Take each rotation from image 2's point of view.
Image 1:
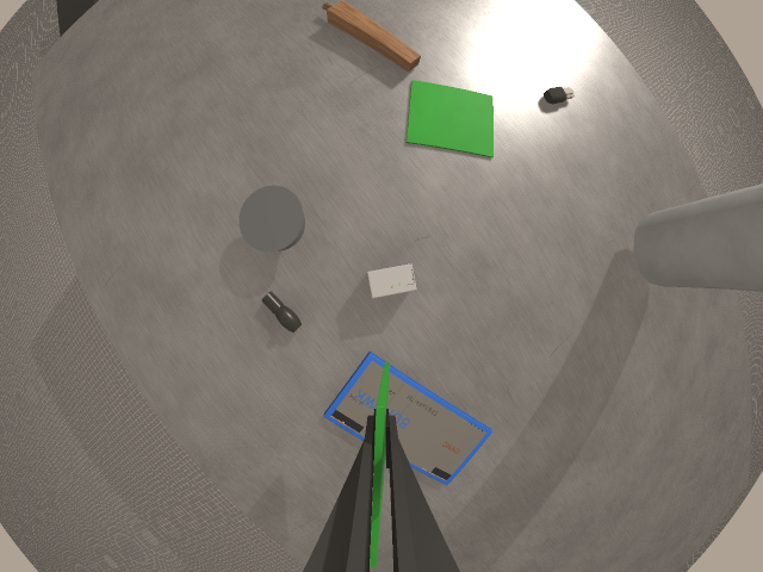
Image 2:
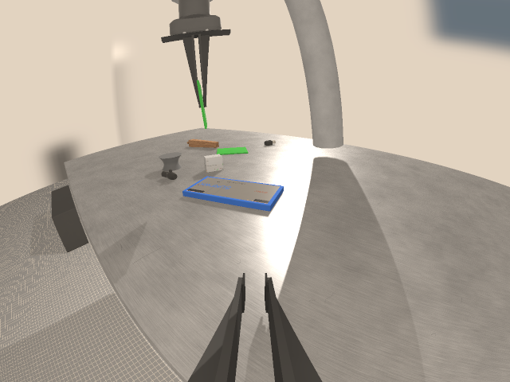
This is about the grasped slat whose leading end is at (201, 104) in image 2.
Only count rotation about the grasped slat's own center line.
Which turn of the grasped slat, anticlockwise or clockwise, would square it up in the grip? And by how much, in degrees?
2.9 degrees clockwise

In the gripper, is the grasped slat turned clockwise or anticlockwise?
Anticlockwise
